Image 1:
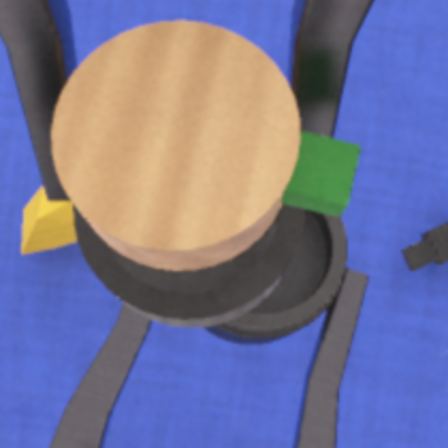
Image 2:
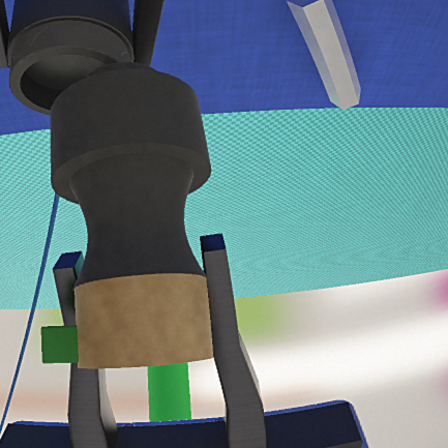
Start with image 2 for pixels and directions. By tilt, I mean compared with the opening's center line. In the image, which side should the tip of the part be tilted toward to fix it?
Right

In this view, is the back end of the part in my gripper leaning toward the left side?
No

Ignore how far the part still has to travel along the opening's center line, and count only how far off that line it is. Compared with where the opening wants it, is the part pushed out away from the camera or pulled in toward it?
Pulled in

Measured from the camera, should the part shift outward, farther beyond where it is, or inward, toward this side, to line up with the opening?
Outward

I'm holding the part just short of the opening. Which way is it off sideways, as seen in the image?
Right.

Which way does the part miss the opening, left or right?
right
